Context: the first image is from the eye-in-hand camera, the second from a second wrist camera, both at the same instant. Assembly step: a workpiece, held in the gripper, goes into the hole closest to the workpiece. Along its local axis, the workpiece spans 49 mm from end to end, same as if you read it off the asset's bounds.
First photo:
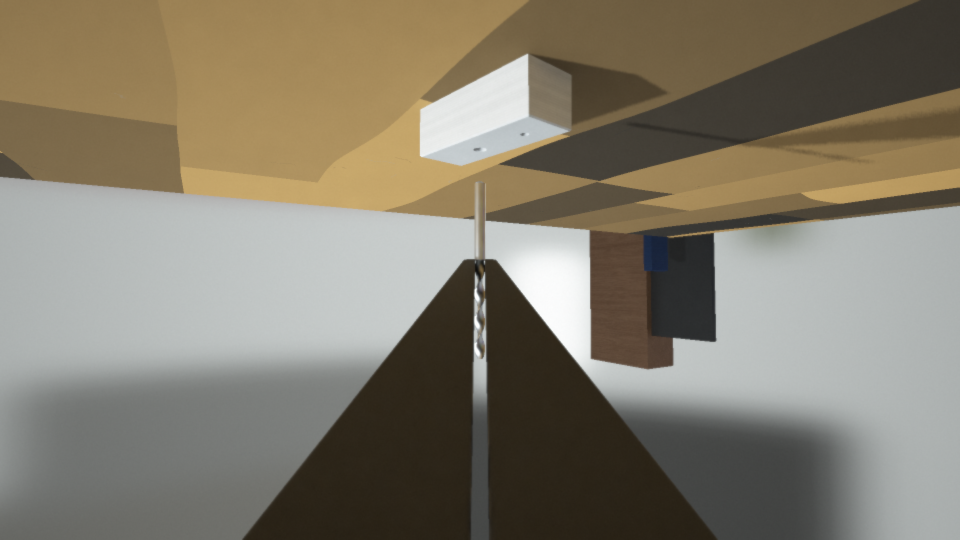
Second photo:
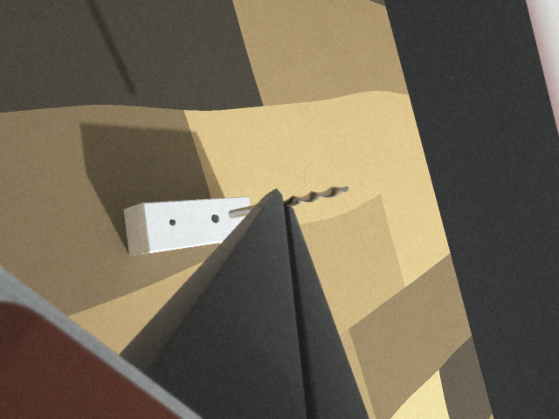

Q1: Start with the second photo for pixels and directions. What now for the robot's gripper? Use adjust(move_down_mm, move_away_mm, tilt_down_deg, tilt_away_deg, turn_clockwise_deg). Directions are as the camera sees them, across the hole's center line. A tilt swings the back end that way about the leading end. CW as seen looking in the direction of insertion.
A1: adjust(0.0, 0.0, 0, 0, 0)
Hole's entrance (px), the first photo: [479, 149]
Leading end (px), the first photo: [479, 182]
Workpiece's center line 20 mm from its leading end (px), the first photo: [479, 252]
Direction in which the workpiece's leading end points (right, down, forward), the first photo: [0.00, -1.00, 0.05]
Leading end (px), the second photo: [231, 214]
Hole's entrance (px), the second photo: [215, 218]
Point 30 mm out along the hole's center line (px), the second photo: [271, 205]
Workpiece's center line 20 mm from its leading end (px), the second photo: [270, 205]
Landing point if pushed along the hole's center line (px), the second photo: [215, 218]
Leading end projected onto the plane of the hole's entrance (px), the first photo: [479, 149]
